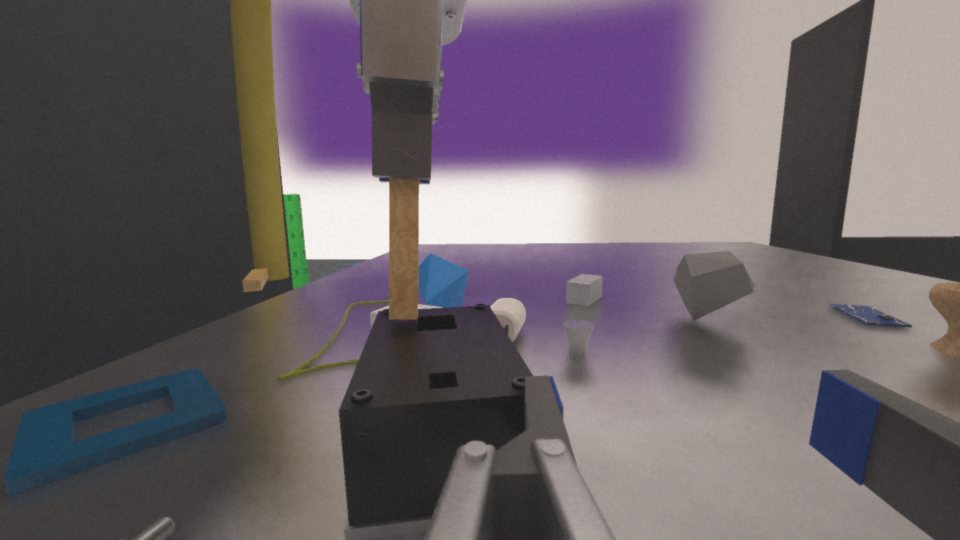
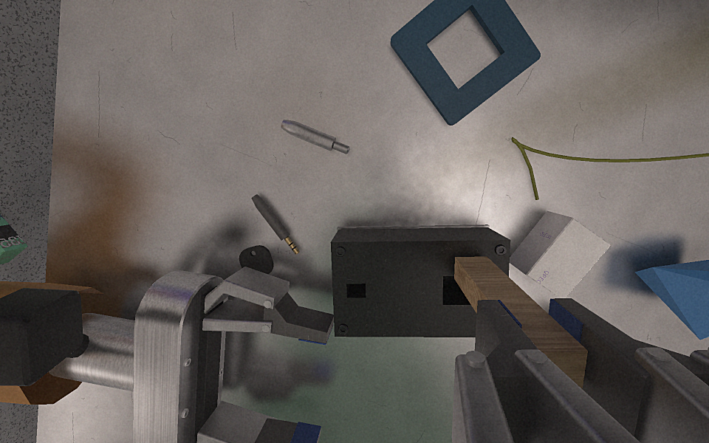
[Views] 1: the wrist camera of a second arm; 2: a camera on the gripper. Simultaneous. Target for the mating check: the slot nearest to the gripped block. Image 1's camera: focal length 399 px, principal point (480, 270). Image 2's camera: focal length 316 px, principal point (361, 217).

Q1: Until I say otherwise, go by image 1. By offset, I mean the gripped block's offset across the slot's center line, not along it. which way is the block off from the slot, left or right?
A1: left

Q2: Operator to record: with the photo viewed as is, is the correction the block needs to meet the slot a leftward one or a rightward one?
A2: Rightward

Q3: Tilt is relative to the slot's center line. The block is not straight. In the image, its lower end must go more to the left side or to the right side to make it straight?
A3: right

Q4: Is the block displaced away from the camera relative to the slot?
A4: Yes

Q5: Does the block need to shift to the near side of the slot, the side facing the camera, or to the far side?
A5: near
